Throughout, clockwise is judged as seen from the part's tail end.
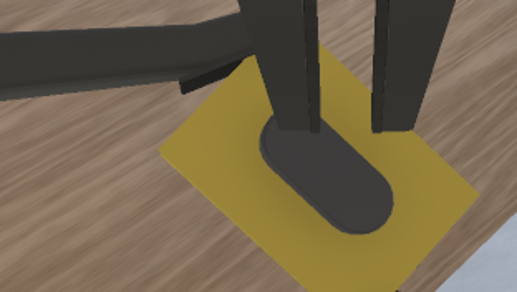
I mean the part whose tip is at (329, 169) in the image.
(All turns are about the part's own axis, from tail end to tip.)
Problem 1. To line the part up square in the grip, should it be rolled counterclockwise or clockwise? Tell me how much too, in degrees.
Counterclockwise, 23.7°
